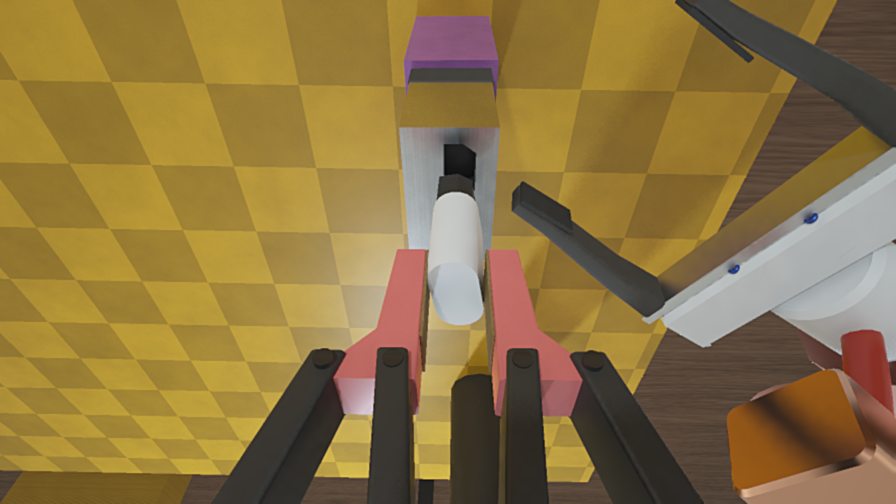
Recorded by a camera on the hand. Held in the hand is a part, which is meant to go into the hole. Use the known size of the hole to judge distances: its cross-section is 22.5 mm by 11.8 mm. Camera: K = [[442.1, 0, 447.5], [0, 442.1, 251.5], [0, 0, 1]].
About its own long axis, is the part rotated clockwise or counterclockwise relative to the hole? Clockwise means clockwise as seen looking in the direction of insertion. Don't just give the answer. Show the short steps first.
Across its leading end, its midline runs from [444, 201] to [475, 198]
Matched to the hole, that would run from [444, 199] to [475, 200]
So it's rolled about 9° counterclockwise
So: Counterclockwise
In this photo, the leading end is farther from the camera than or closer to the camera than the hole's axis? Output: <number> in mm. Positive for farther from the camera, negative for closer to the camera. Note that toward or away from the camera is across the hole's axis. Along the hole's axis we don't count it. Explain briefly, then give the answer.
Leading end at [459, 200], hole at [459, 172]
Gap along the axis ≈ 11.2 mm
Pushed straight in, it lands at [459, 183]
Its miss has a component of 11.1 px farther from the camera
Scale that way ≈ 2.33 px/mm
Offset = 11.1 / 2.33 = 4.8 mm
So: +4.8
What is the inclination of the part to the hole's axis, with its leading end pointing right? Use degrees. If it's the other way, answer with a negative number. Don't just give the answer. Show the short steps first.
Leading end at [459, 200]
30 mm back along its center line: [457, 256]
If it were straight, that would be at [460, 255]
The difference has a component of 2.6 px left
At about 3.28 px/mm, that's 2.6 / 3.28 = 0.8 mm
Its back end leans asin(0.8 / 30) = 2° that way, so its leading end points right
So: +2
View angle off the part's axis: 35°
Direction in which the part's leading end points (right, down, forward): [0.04, -0.66, 0.75]
